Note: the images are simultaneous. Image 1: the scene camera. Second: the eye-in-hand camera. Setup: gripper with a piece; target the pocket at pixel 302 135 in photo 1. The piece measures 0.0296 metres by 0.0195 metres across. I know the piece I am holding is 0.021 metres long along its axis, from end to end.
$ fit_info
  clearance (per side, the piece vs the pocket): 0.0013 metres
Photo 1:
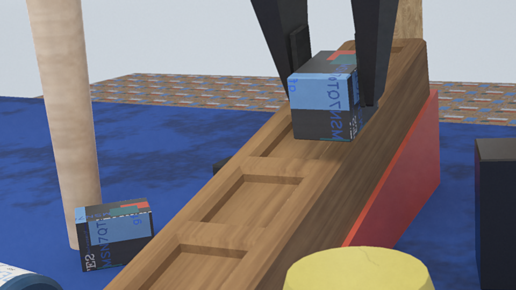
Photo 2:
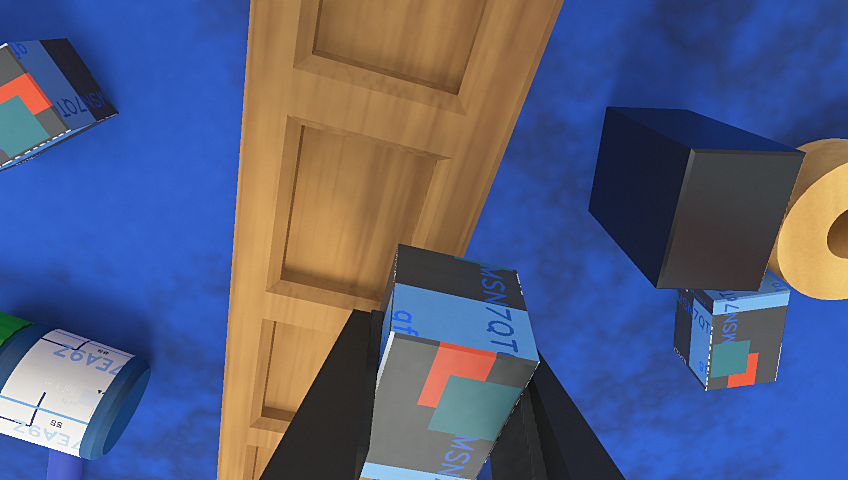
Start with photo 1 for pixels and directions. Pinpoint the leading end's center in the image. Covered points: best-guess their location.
(337, 124)
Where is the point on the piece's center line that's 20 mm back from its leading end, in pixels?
(332, 66)
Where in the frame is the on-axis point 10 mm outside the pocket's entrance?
(298, 109)
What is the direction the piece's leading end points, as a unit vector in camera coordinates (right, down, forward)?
[0.12, 0.92, 0.37]
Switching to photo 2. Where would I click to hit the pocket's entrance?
(350, 231)
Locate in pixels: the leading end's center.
(433, 324)
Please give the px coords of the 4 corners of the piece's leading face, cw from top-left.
(400, 244), (512, 270), (459, 389), (363, 371)
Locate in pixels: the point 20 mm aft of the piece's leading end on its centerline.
(434, 418)
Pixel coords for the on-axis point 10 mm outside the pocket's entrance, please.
(340, 266)
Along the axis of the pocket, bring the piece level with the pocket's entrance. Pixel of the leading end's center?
(434, 291)
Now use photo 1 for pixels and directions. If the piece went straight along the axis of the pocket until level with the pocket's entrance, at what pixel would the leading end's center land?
(340, 147)
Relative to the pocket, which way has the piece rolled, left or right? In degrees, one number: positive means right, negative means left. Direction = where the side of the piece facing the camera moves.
0.0
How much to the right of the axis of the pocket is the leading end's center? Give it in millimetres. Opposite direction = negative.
12.7
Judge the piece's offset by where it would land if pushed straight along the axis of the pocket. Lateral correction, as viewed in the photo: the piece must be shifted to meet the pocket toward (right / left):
Left
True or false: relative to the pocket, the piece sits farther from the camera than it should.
False
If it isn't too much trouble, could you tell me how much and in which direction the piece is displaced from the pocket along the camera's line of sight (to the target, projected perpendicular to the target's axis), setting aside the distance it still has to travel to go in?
15.0 mm toward the camera
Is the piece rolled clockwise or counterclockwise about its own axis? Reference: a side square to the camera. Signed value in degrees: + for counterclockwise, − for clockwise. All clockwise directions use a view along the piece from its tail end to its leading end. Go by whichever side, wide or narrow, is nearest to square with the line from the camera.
-20.7
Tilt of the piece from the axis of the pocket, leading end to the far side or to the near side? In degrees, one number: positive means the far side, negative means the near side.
-2.1
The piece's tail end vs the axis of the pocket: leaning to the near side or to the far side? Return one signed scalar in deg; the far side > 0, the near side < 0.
2.1
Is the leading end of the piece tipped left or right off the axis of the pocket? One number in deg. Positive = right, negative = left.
-2.0
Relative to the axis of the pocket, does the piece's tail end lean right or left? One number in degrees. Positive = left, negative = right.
-2.0
